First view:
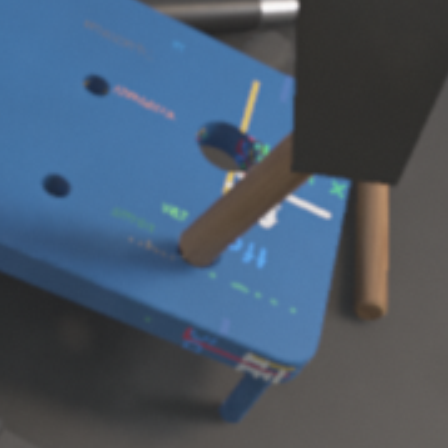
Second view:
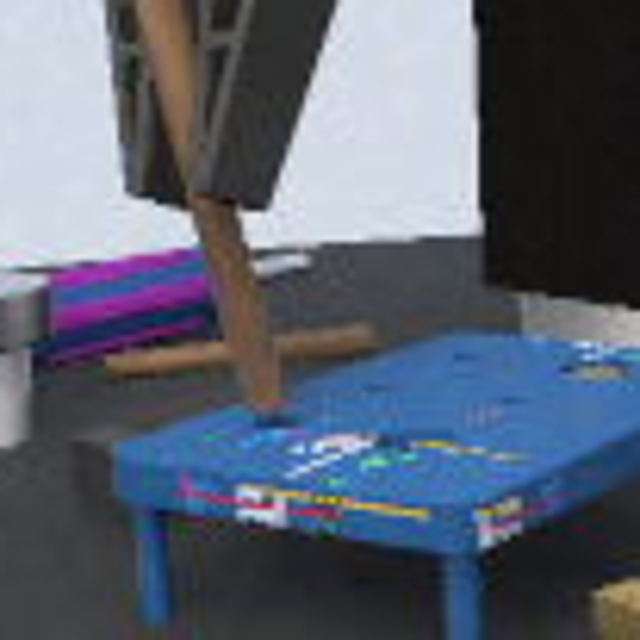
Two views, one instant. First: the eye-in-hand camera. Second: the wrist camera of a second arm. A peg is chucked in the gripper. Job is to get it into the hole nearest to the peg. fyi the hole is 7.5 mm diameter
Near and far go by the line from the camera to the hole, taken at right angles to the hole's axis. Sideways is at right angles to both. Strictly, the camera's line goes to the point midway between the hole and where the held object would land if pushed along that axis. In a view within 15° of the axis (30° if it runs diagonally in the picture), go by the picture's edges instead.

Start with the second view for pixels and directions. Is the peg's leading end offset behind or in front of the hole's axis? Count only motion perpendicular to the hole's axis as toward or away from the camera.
Behind
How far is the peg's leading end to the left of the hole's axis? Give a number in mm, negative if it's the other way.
1.4
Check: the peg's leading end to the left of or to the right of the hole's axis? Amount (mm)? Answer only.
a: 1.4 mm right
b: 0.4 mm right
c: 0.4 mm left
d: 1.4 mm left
d
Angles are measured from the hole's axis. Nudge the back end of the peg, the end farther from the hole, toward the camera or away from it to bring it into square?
Away from it
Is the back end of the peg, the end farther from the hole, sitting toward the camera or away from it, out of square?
Toward the camera
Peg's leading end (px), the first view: (194, 249)
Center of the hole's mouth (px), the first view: (198, 248)
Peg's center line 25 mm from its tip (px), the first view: (283, 170)
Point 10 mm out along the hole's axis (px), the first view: (218, 212)
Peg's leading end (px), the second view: (267, 406)
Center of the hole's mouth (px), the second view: (278, 423)
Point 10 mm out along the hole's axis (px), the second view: (273, 361)
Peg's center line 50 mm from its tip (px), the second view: (187, 111)
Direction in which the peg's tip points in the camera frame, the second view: [0.22, 0.85, 0.48]
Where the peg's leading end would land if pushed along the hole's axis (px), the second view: (269, 420)
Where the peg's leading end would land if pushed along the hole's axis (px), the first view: (189, 257)
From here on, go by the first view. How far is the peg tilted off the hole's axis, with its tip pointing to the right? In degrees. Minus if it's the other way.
-14
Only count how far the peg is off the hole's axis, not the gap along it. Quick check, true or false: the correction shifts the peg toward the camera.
False
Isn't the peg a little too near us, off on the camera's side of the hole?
Yes
